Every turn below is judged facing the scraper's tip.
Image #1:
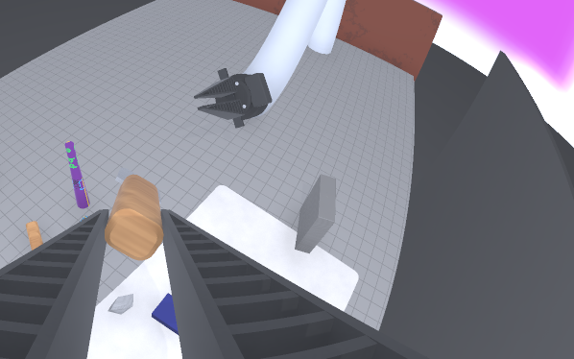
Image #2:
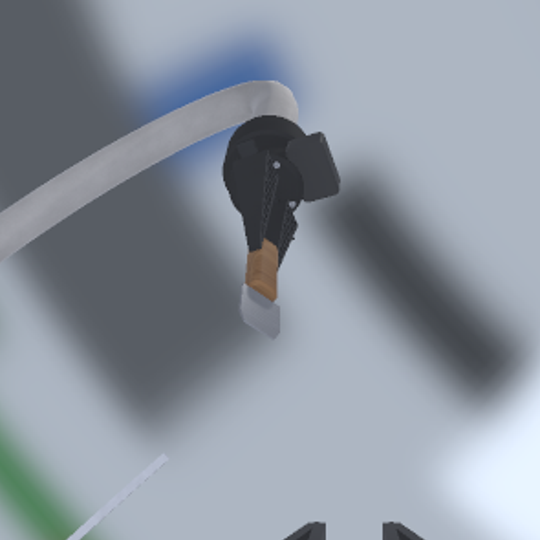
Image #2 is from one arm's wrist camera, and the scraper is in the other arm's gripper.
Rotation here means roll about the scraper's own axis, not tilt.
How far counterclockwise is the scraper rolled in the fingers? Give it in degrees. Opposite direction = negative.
31
